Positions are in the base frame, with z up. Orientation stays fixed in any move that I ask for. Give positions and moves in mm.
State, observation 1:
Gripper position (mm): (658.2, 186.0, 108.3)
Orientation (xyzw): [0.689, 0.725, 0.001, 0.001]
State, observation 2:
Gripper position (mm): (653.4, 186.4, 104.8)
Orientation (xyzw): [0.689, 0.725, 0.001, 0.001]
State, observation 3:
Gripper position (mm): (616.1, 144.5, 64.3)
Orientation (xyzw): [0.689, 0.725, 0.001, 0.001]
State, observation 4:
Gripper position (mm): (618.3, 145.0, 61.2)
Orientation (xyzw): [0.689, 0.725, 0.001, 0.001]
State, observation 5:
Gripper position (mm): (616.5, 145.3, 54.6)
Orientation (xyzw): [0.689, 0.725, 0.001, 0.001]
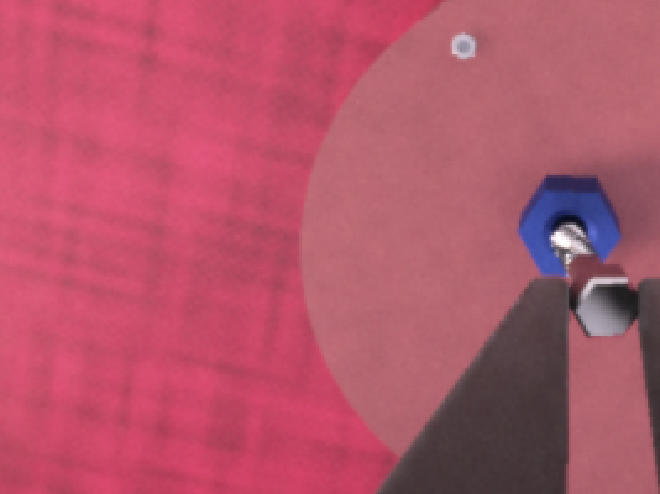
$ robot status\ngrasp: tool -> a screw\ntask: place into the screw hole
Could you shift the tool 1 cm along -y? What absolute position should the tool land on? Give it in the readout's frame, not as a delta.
(616.5, 135.3, 54.6)
